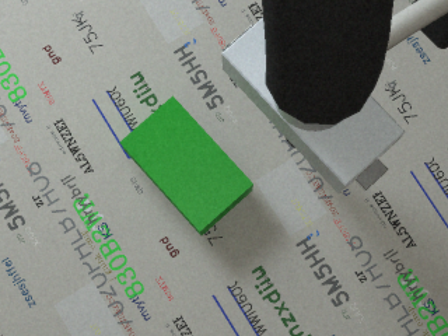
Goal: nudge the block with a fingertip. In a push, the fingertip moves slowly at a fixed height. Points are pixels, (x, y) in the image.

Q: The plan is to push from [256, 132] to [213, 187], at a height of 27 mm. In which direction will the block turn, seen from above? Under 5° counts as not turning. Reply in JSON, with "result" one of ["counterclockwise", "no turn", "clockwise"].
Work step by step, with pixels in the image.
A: In the image, it goes mostly down.
The center of mass is at [187, 167].
The push's line passes right of the center of mass.
Pushing down, right of the center of mass, turns it clockwise.
Answer: {"result": "clockwise"}
